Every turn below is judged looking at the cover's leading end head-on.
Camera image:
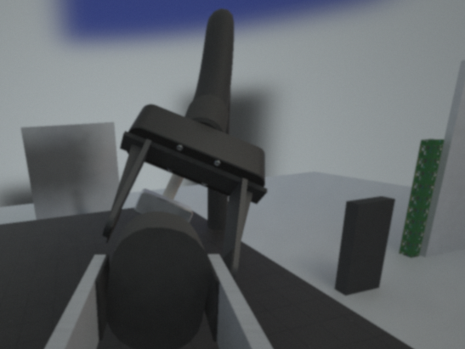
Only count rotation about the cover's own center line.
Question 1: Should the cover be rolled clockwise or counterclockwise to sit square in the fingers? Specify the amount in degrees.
8° clockwise
